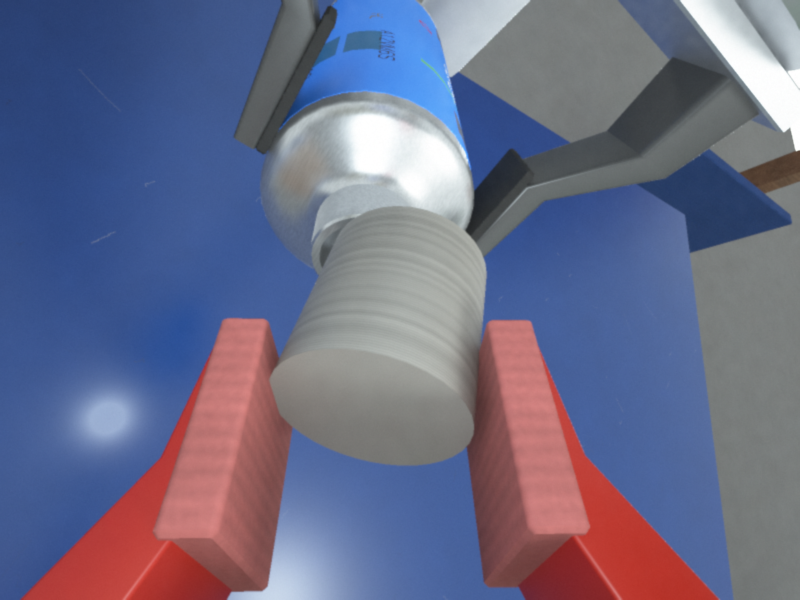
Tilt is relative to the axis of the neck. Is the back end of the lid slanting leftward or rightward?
It slants leftward.
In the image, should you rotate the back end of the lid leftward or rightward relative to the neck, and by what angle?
Rightward, 11°
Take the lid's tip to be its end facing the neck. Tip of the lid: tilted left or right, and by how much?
Right by 11°
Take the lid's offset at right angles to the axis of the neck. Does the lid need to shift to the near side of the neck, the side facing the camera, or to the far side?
far
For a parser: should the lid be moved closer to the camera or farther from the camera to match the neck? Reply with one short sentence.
It should be moved farther from the camera.
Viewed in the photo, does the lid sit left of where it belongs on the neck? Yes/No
No
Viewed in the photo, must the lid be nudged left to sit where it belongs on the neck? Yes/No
Yes
